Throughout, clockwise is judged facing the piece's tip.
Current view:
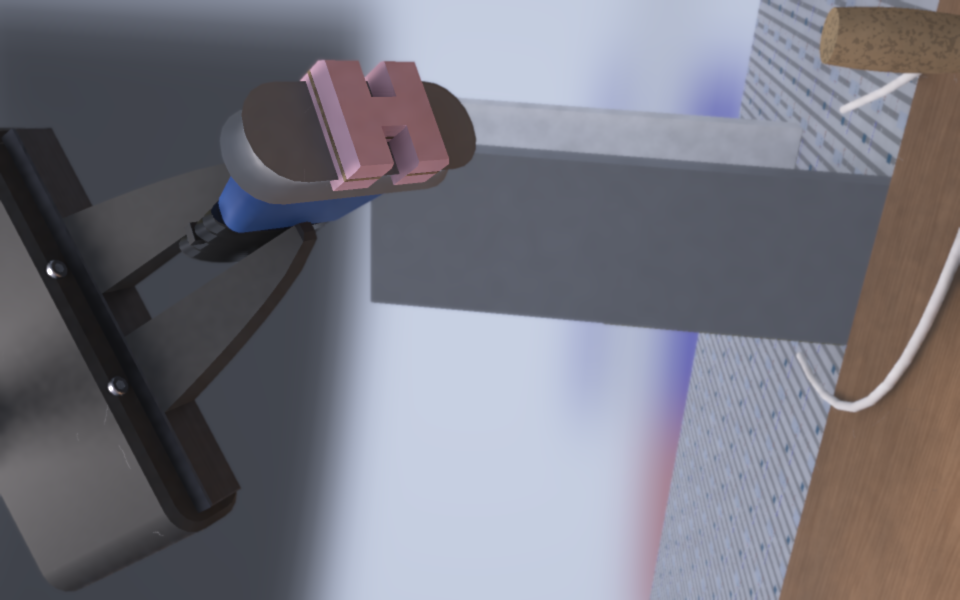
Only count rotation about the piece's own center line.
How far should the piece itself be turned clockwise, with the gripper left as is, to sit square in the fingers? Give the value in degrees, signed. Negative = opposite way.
-11
